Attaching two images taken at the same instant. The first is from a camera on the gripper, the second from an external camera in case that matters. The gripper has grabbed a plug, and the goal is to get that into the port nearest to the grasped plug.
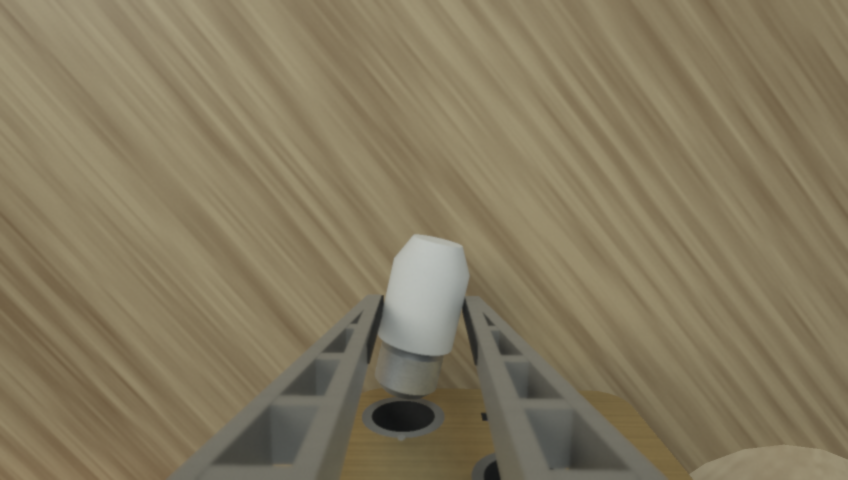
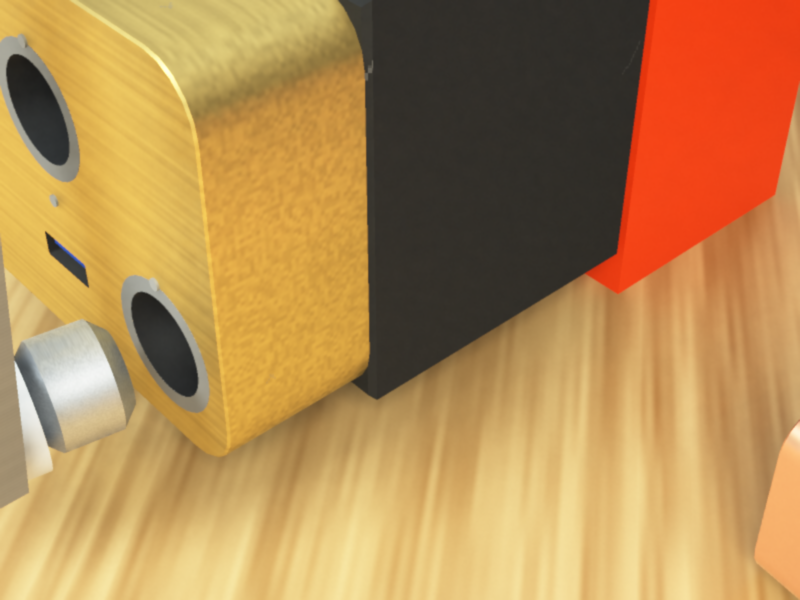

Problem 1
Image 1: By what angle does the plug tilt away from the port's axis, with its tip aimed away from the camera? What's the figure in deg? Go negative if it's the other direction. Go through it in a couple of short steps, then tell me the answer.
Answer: If it were straight, the plug would be seen about 65° from end-on
It's seen about 67° from end-on
Its rear end leans 67 - 65 = 2° away from the camera, so its tip points toward the camera
Answer: -2
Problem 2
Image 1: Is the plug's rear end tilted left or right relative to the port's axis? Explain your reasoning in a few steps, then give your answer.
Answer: Tip at (403, 389)
30 mm back along its center line: (428, 282)
If it were straight, that would be at (404, 280)
The difference has a component of 24.1 px right
At about 3.82 px/mm, that's 24.1 / 3.82 = 6.3 mm
Its rear end leans asin(6.3 / 30) = 12° that way, so its tip points left
Answer: right
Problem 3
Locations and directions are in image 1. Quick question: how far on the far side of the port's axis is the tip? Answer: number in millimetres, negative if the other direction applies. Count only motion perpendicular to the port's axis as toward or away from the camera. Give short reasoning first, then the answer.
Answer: Image 1: tip at (403, 389), port at (403, 415)
Image 2: tip at (119, 368), port at (164, 344)
Let g be the gap along the axis, d the offset away from image 1's camera, and s the offset to the right in image 1
s ≈ 0.0 mm
In image 1 it looks 6.8 mm out along the axis: 0.88 g + 0.47 d = 6.8
In image 2 it looks 0.0 mm across the axis (down is positive): 0.74 d - 0.67 s = 0.0
Solving: g = 7.7 mm, d = 0.0 mm
Answer: 0.0
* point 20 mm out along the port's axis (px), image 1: (403, 345)
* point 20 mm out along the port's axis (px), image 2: (44, 407)
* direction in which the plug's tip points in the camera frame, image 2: [0.87, -0.34, 0.36]
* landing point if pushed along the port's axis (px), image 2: (164, 344)
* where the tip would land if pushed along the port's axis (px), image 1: (403, 415)
